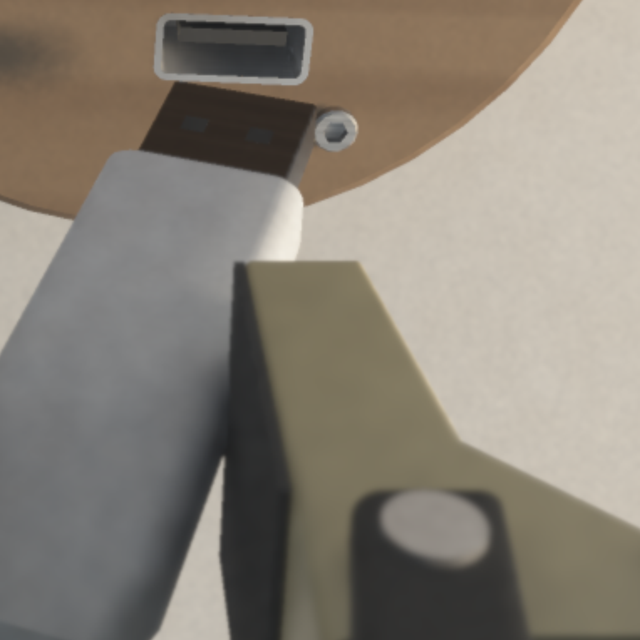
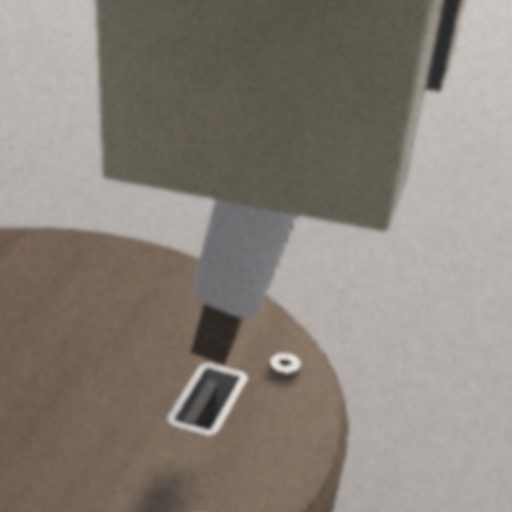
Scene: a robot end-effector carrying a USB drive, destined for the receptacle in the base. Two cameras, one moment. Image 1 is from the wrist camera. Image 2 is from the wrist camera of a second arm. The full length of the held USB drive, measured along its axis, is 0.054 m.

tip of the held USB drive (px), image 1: (244,112)
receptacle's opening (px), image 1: (233,49)
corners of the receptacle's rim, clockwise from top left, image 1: (164,19), (306,25), (300,78), (160,73)
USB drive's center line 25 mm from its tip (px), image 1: (153,311)
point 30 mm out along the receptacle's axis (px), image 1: (272,206)
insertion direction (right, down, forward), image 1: [0.00, -0.43, 0.90]
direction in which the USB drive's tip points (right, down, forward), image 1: [0.34, -0.57, 0.75]
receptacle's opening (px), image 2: (208,398)
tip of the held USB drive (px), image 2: (223,321)
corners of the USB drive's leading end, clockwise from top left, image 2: (222,276), (256,290), (224,367), (188,353)
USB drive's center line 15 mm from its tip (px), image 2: (248,241)
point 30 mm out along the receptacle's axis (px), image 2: (231,172)
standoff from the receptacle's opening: 11.7 mm
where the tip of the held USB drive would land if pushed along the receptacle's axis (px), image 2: (214,400)
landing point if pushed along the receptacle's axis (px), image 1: (231,59)
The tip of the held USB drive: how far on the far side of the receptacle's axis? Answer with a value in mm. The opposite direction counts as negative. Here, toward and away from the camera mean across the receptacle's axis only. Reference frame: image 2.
-0.3
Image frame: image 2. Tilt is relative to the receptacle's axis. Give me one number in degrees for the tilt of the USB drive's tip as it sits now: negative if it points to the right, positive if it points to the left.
+6.7°
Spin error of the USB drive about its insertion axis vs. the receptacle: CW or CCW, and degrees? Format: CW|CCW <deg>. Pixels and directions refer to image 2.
CCW 2.5
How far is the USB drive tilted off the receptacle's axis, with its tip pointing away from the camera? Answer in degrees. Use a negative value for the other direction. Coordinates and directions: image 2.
+22.1
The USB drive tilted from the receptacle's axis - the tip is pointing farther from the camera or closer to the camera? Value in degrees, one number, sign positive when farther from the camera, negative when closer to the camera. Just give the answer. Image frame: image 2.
+22.1
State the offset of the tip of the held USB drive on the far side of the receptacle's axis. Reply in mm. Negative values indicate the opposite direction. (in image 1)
+0.9
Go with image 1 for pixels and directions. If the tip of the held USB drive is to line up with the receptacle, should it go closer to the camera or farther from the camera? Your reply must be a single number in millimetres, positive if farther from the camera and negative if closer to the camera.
-0.9
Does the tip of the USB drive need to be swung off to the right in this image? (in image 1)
No.
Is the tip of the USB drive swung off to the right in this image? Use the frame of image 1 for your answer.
Yes.
